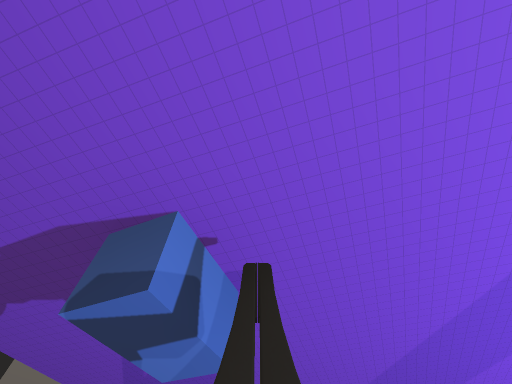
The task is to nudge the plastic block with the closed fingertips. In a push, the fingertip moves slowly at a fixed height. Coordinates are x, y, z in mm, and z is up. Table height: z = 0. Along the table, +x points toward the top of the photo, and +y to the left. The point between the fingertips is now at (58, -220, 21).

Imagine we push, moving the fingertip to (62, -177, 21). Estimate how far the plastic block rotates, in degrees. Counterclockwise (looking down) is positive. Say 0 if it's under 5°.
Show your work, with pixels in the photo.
The push goes from (257, 265) to (158, 259).
In the photo, it goes mostly left.
The center of mass is at (169, 300).
The push's line passes above the center of mass.
Pushing left, above the center of mass, turns it counterclockwise.
Answer: 23

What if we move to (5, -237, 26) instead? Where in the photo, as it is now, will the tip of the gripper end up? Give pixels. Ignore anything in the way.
(289, 336)

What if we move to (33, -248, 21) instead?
(313, 298)
